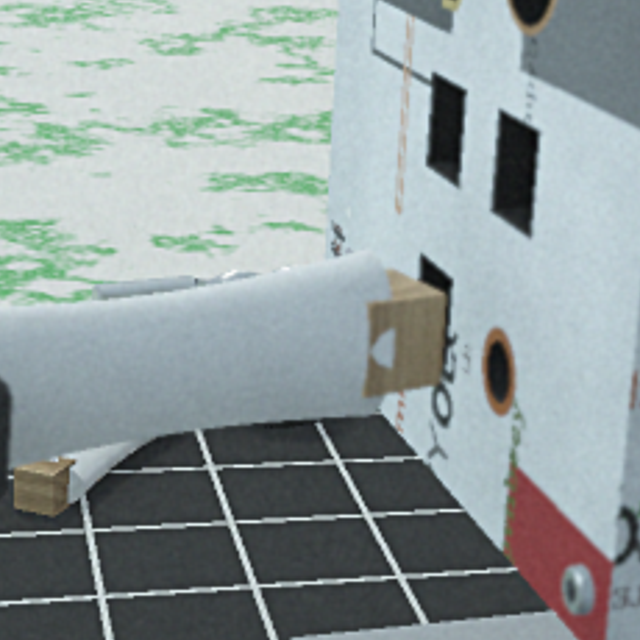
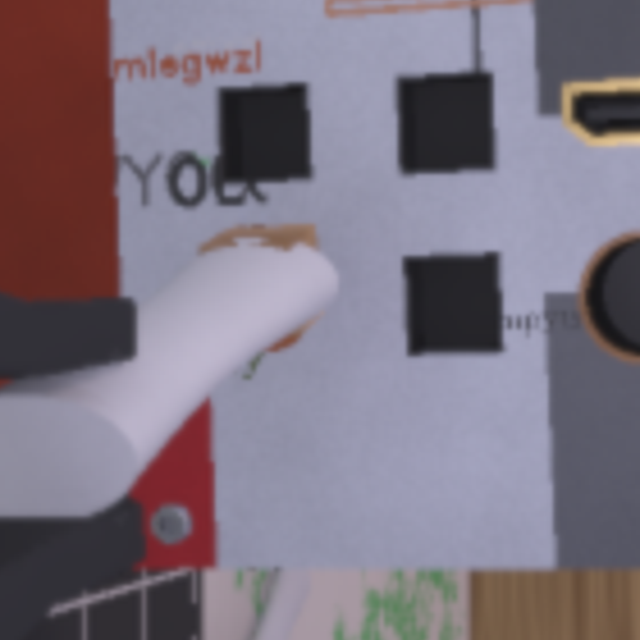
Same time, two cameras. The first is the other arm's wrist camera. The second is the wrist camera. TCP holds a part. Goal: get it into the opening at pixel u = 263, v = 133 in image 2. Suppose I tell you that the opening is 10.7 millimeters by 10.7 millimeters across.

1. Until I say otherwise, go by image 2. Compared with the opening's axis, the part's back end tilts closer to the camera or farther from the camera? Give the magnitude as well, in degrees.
closer, 1°
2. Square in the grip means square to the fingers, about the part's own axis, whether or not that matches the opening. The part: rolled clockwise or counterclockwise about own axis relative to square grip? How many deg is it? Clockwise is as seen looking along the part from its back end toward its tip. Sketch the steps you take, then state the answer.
Across its tip, its midline runs from (273, 226) to (284, 309)
Square in the fingers, that would run from (273, 226) to (284, 309)
So it's rolled about 0°
Answer: 0°
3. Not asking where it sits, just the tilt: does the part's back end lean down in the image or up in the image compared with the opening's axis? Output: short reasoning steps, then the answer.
Tip at (278, 268)
50 mm back along its center line: (73, 425)
If it were straight, that would be at (62, 280)
The difference has a component of 145.1 px down in the image
At about 12.29 px/mm, that's 145.1 / 12.29 = 11.8 mm
Its back end leans asin(11.8 / 50) = 14° that way, so its tip points up in the image
Answer: down
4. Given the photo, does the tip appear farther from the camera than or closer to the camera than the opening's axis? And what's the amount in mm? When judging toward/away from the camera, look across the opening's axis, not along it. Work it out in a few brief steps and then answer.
Image 2: tip at (278, 268), opening at (263, 133)
Image 1: tip at (418, 325), opening at (433, 311)
Let g be the gap along the axis, d the offset away from image 2's camera, and s the offset downward in image 2
s ≈ 15.3 mm
In image 2 it looks -4.2 mm out along the axis: 0.36 g + 0.93 d - 0.11 s = -4.2
In image 1 it looks 1.6 mm out along the axis: 0.94 g + 0.15 d - 0.31 s = 1.6
Solving: g = 7.7 mm, d = -5.7 mm
Answer: closer, 5.7 mm
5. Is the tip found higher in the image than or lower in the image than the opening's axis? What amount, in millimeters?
lower, 15.3 mm
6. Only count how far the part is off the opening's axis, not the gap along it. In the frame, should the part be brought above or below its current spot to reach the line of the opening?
Above
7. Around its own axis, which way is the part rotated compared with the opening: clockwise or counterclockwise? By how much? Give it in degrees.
0°
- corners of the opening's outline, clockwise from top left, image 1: (420, 255), (451, 281), (445, 369), (415, 339)
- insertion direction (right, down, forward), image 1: [0.93, -0.02, 0.37]
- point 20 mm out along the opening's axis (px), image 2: (195, 121)
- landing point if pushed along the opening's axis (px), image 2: (301, 267)
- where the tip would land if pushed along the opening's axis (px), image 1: (484, 321)
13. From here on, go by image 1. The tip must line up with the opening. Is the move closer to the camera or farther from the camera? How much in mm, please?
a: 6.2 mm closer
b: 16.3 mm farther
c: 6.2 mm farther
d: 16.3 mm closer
b
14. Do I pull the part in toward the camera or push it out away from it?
Push it out away from the camera, 16.3 mm.
